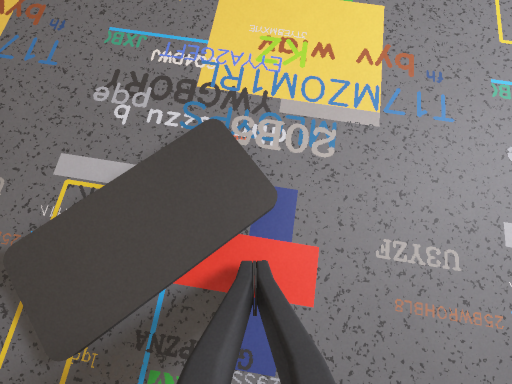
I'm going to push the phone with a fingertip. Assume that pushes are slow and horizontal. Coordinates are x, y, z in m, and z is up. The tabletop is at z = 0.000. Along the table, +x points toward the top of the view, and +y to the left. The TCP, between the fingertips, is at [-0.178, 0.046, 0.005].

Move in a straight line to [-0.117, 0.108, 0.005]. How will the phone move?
It slides, and turns counterclockwise by about 40° (seen from above).

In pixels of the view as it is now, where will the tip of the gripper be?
[157, 175]
